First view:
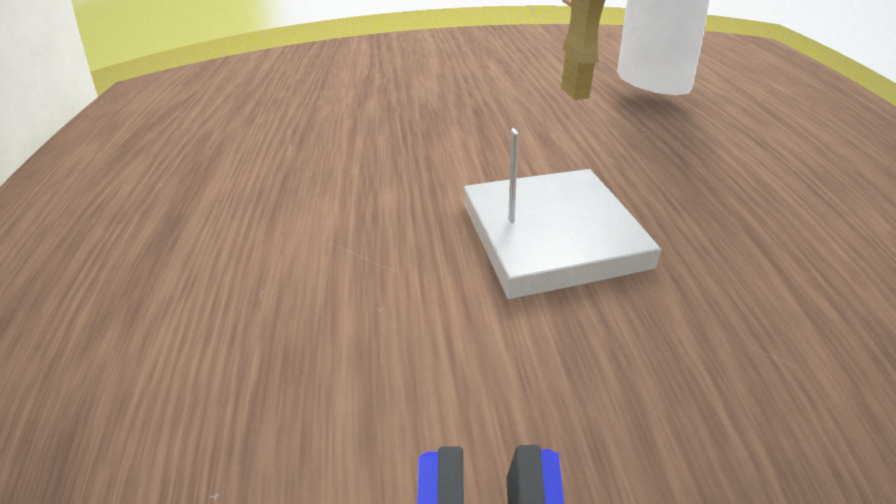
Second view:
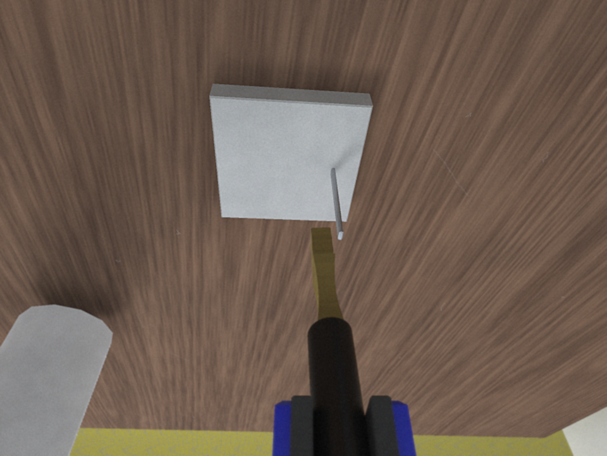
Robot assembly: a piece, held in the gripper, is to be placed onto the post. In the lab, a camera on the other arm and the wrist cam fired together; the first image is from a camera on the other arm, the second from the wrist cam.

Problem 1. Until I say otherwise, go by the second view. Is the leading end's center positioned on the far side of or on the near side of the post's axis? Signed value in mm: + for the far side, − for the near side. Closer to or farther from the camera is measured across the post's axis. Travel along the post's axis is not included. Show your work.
The second view: leading end at (320, 238), post at (340, 236)
The first view: leading end at (574, 93), post at (514, 130)
Let g be the gap along the axis, d the offset away from the second view's camera, and s the offset to the right in the second view
s ≈ -8.1 mm
In the second view it looks -0.3 mm out along the axis: 0.74 g + 0.67 d + 0.02 s = -0.3
In the first view it looks 21.9 mm across the axis (right is positive): -0.52 d - 0.85 s = 21.9
Solving: g = 26.0 mm, d = -28.9 mm
Answer: -28.9
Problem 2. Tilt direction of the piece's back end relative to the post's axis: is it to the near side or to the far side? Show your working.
If it were straight, the piece would be seen about 48° from end-on
It's seen about 41° from end-on
Its back end leans 48 - 41 = 7° to the near side, so its leading end points to the far side
Answer: Near side
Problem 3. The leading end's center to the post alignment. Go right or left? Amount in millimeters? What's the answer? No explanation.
8.1 mm right
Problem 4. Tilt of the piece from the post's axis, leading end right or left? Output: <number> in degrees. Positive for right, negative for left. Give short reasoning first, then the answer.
Leading end at (320, 238)
50 mm back along its center line: (332, 364)
If it were straight, that would be at (330, 375)
The difference has a component of 3.3 px right
At about 3.77 px/mm, that's 3.3 / 3.77 = 0.9 mm
Its back end leans asin(0.9 / 50) = 1° that way, so its leading end points left
Answer: -1
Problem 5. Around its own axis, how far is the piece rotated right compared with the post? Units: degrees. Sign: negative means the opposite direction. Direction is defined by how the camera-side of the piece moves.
-5
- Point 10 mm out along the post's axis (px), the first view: (515, 109)
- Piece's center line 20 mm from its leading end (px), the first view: (581, 43)
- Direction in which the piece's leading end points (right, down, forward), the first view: [0.01, 0.71, 0.70]
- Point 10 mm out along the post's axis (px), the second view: (342, 253)
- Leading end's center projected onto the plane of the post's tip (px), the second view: (316, 190)
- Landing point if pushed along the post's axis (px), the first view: (569, 154)
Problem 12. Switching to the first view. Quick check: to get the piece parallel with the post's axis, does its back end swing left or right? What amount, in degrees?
3° left
